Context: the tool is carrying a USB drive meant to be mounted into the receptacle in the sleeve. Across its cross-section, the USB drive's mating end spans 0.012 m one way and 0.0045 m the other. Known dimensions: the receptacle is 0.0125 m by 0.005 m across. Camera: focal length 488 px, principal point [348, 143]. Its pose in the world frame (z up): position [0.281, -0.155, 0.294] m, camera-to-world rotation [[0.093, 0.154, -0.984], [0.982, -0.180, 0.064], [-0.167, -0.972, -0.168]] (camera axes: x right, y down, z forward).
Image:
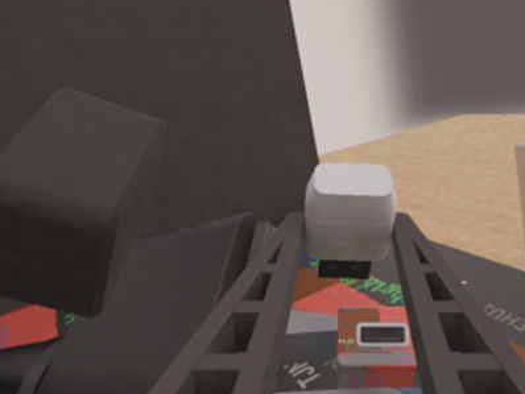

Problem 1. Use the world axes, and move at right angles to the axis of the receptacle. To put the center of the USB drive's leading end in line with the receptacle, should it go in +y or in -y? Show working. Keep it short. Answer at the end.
Move right ≈ 10.6 mm, along [0.14, 0.97, -0.20]
Move away from the camera ≈ 1.1 mm, along [-0.85, 0.22, 0.48]
y: 10.6 × 0.97 + 1.1 × 0.22 = 10.5 mm
Answer: +y
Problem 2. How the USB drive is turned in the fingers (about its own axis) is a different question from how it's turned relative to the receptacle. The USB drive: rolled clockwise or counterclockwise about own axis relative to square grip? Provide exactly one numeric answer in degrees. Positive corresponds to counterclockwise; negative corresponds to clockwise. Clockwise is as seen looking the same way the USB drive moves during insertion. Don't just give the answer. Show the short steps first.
Across its tip, its midline runs from [318, 269] to [368, 271]
Square in the fingers, that would run from [318, 269] to [368, 271]
So it's rolled about 0°
Answer: 0
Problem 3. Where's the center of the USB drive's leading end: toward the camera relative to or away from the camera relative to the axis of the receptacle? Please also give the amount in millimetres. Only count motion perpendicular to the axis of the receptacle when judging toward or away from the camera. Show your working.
Tip at [343, 270], receptacle at [382, 334]
Gap along the axis ≈ 29.7 mm
Pushed straight in, it lands at [344, 335]
Its miss has a component of 3.7 px toward the camera
Scale that way ≈ 3.4 px/mm
Offset = 3.7 / 3.4 = 1.1 mm
Answer: toward, 1.1 mm
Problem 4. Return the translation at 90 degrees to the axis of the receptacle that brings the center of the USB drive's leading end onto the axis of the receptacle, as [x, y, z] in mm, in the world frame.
[0.6, 10.5, -1.6]
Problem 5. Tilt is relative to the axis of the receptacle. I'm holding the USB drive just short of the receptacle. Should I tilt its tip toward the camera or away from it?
Toward the camera.
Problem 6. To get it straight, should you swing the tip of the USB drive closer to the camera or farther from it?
closer
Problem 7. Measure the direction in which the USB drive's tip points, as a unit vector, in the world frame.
[-0.60, -0.14, -0.79]
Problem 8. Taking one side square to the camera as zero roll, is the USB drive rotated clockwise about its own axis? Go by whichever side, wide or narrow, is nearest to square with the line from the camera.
no
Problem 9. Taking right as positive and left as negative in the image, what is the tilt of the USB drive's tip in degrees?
-4°
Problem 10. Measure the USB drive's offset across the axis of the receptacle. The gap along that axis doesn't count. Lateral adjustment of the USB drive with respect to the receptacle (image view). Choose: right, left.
Right
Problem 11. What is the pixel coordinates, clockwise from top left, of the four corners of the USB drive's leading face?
[318, 261], [368, 263], [369, 280], [317, 278]
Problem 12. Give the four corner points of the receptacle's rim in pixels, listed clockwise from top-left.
[359, 326], [404, 326], [406, 343], [360, 343]
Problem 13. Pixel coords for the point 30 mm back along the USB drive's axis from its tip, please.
[351, 191]
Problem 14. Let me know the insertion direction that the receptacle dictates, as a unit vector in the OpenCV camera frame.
[0.00, 0.77, 0.64]
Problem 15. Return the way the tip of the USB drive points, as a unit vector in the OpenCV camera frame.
[-0.06, 0.70, 0.72]
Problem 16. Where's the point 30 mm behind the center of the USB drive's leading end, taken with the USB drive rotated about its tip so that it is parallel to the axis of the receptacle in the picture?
[342, 178]
